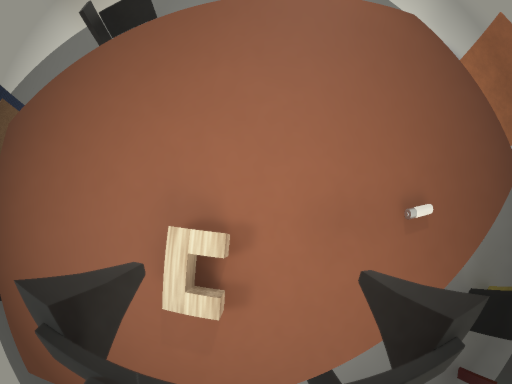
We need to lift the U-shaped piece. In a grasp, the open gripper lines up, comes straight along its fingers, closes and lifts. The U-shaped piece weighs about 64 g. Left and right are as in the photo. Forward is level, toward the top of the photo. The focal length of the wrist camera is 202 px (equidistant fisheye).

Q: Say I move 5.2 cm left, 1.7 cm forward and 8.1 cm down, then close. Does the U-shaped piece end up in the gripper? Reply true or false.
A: false

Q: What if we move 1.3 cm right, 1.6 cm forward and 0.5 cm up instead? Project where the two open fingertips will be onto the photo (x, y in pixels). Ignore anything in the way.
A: [164, 240] and [384, 243]

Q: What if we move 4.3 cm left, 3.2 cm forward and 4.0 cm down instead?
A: [126, 214] and [269, 223]
